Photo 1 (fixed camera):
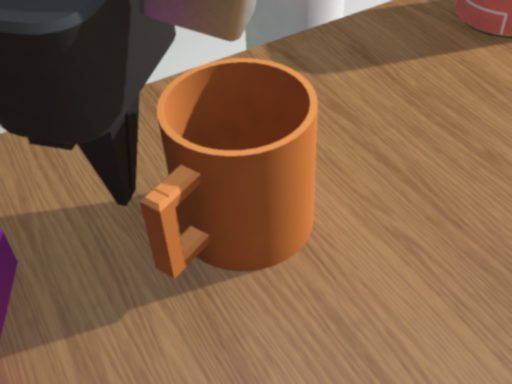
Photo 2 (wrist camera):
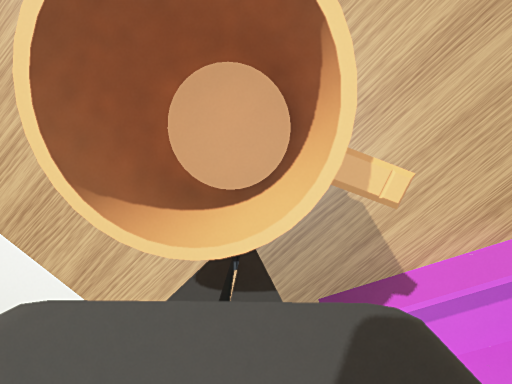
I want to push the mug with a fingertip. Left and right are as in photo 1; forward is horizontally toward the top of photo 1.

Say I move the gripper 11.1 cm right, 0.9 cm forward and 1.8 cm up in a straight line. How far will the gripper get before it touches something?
About 2.1 cm
